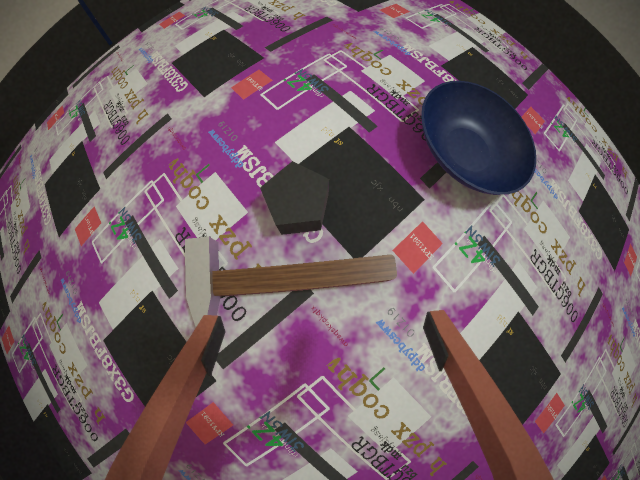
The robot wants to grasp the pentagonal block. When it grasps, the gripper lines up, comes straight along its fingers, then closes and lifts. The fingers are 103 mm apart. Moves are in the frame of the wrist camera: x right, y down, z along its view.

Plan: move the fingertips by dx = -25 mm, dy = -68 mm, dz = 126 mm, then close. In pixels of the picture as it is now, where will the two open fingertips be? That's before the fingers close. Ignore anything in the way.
(240, 213) and (351, 210)

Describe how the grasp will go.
The fingers miss it, and close on air.
